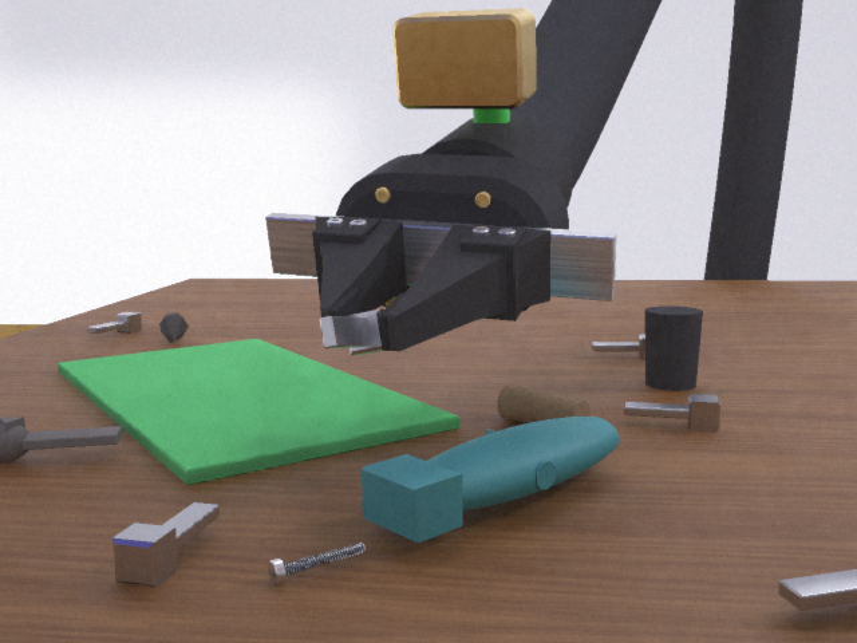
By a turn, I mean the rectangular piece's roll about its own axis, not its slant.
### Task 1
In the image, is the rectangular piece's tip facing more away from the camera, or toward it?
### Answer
toward

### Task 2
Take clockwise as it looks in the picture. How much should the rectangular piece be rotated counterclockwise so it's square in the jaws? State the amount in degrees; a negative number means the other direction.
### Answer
-16

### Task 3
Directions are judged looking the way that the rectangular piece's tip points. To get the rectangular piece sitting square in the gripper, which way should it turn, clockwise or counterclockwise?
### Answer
counterclockwise
